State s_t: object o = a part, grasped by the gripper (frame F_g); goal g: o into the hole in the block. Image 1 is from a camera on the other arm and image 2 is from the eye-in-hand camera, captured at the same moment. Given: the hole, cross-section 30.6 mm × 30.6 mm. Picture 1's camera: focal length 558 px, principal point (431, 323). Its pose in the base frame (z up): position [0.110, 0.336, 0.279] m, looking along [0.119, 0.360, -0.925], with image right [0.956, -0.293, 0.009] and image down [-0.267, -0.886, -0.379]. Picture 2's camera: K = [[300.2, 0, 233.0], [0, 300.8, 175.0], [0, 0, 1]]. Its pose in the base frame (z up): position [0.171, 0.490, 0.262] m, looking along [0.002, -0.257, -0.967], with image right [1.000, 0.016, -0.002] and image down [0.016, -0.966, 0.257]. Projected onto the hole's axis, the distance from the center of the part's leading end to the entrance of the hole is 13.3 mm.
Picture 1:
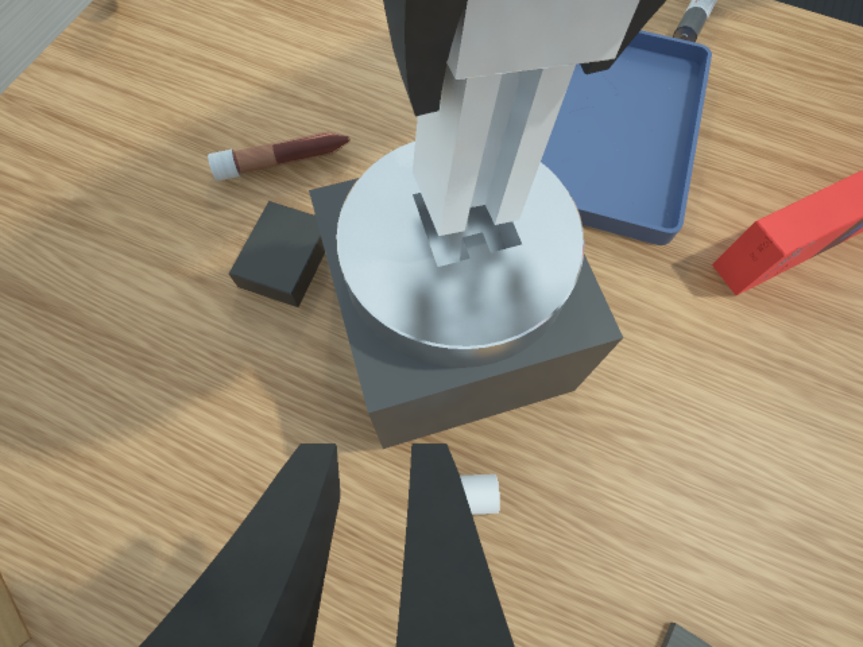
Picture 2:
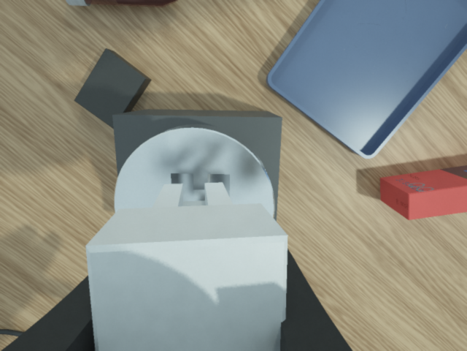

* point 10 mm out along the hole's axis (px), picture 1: (468, 202)
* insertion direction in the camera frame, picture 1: [-0.01, 0.38, 0.93]
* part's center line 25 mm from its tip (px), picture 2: (194, 228)
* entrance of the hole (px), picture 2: (200, 201)
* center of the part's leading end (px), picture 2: (194, 210)
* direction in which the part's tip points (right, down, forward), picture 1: [-0.10, 0.49, 0.87]
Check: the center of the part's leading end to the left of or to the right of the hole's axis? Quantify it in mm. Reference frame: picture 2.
2 mm left
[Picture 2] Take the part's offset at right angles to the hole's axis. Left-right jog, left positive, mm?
-2 mm
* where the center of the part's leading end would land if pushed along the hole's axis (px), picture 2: (197, 201)
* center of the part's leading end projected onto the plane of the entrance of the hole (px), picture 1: (462, 219)
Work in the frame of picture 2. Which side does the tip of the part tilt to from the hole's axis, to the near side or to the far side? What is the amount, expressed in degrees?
7 degrees to the far side
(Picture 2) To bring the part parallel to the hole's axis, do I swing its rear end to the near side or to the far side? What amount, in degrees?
7 degrees to the far side
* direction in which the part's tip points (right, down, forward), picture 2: [-0.12, -0.17, 0.98]
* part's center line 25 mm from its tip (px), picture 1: (477, 138)
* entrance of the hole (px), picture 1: (466, 219)
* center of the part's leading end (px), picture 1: (464, 197)
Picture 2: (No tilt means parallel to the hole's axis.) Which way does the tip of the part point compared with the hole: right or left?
Left
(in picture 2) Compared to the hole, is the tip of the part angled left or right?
Left.
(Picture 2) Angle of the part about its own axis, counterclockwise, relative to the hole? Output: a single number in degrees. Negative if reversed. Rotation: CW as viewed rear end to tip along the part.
1
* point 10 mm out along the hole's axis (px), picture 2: (198, 208)
